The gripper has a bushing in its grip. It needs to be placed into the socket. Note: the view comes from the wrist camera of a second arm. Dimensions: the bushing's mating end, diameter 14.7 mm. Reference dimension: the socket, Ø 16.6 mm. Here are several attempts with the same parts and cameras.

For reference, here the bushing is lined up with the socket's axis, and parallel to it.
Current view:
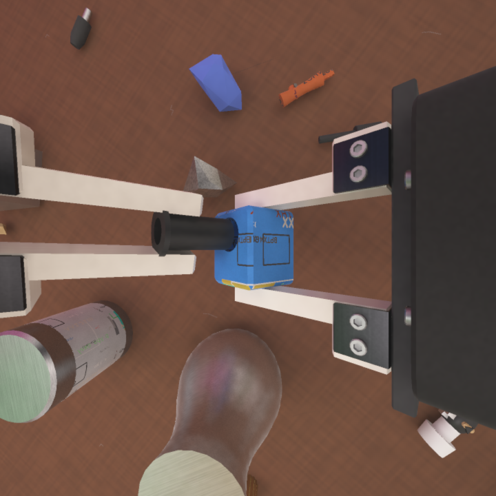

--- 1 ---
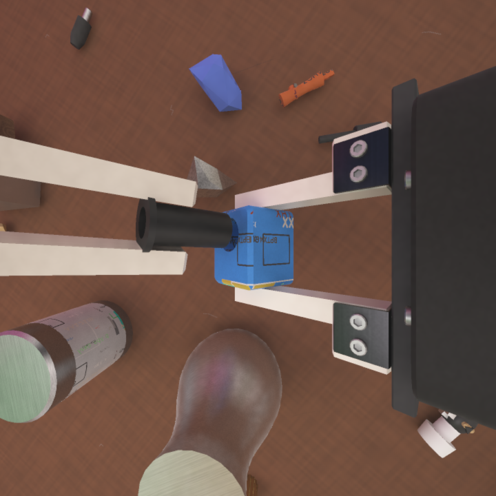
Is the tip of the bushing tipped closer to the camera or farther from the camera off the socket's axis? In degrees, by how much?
0°
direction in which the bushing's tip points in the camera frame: [0.79, 0.03, 0.62]

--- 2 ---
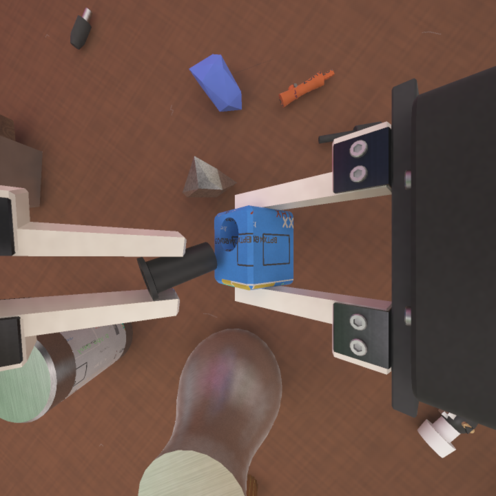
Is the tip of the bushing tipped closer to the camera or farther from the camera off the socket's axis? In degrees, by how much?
closer, 6°
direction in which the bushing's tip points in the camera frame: [0.81, -0.32, 0.50]
